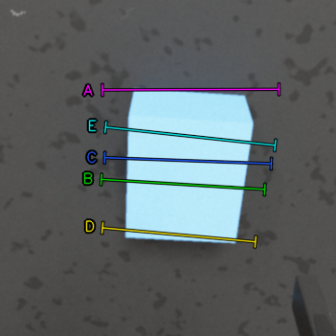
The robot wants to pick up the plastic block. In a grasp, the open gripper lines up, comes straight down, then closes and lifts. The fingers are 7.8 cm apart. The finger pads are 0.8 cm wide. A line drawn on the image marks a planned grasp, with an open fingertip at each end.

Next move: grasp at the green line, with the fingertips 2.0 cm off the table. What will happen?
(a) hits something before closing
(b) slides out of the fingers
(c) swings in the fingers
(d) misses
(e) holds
e
